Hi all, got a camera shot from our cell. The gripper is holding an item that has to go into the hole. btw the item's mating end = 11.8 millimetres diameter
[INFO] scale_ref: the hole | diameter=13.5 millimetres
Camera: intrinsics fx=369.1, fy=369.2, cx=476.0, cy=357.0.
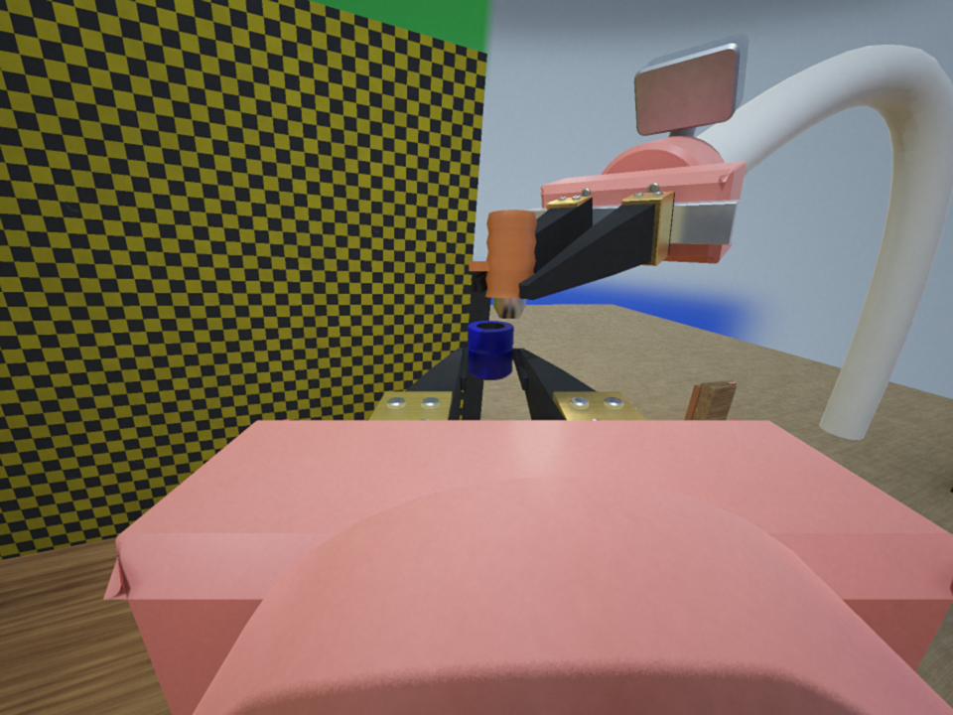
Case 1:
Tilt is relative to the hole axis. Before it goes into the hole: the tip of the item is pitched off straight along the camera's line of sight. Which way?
Toward the lens

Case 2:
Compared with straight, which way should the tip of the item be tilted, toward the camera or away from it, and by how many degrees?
Away from the camera, 7°

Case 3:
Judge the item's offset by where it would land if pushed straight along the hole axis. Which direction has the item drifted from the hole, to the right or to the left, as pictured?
It has drifted to the right.

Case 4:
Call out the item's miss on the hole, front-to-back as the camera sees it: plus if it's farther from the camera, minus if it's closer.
-35.5 mm
